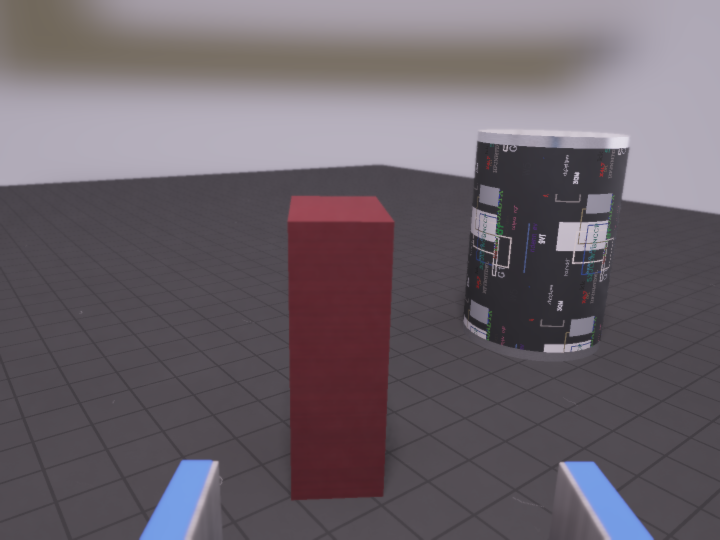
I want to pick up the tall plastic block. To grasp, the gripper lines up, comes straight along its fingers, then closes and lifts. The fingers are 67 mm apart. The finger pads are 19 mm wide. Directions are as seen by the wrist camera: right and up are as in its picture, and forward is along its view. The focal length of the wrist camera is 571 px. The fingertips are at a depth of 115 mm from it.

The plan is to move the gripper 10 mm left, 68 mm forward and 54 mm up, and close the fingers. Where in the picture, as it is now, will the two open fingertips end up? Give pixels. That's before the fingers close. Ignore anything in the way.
(242, 246) and (451, 249)

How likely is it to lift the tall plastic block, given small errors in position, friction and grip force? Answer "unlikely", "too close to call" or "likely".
likely

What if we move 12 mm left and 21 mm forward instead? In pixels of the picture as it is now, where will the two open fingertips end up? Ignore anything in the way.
(193, 465) and (475, 466)

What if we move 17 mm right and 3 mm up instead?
(304, 488) and (635, 489)
